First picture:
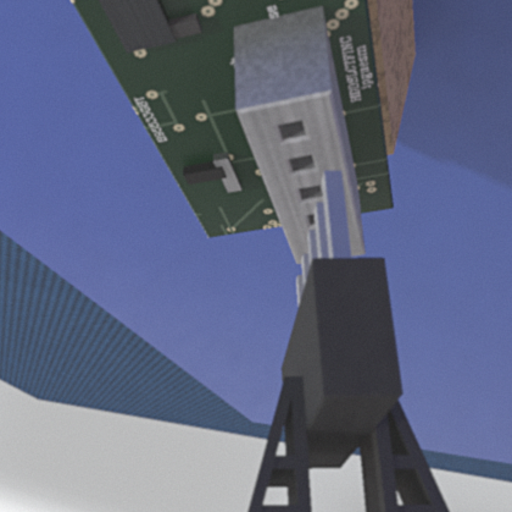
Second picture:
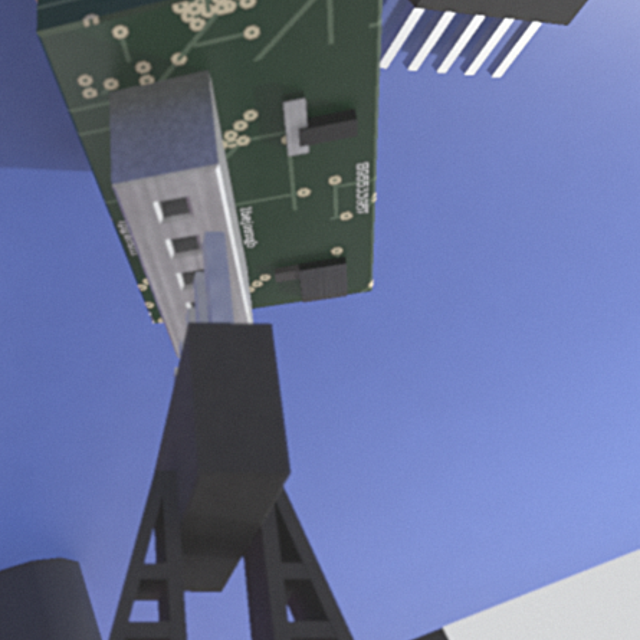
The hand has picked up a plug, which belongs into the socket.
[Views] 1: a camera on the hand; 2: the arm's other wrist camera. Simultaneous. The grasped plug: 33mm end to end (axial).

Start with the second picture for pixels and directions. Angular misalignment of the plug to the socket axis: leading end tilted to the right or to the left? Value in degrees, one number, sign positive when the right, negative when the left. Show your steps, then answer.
Leading end at (195, 312)
30 mm back along its center line: (211, 522)
If it were straight, that would be at (212, 525)
The difference has a component of 1.5 px to the left
At about 8.49 px/mm, that's 1.5 / 8.49 = 0.2 mm
Its tail end leans asin(0.2 / 30) = 0° that way
=> 0
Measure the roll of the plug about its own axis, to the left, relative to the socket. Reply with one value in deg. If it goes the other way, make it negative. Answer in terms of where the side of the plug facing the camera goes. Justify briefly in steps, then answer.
Across its leading end, its midline runs from (186, 312) to (204, 312)
Matched to the socket, that would run from (186, 314) to (204, 311)
So it's rolled about 17° to the right
=> -17
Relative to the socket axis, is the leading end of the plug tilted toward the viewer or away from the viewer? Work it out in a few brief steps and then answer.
If it were straight, the plug would be seen about 58° from end-on
It's seen about 56° from end-on
Its tail end leans 58 - 56 = 2° toward the viewer, so its leading end points away from the viewer
=> away
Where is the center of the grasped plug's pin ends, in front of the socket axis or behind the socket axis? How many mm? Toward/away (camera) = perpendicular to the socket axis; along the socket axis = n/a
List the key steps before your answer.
The second picture: leading end at (195, 312), socket at (194, 279)
The first picture: leading end at (315, 233), socket at (311, 194)
Let g be the gap along the axis, d the offset away from the second picture's camera, and s the offset to the right in the second picture
s ≈ -0.2 mm
In the second picture it looks 4.5 mm out along the axis: 0.83 g + 0.56 d = 4.5
In the first picture it looks 6.1 mm out along the axis: 0.83 g - 0.56 d = 6.1
Solving: g = 6.4 mm, d = -1.4 mm
=> 1.4 mm in front
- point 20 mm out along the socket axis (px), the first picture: (320, 307)
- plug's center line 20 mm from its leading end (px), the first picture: (326, 352)
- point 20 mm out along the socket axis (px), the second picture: (205, 406)
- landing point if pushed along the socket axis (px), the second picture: (192, 274)
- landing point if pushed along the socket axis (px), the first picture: (312, 199)
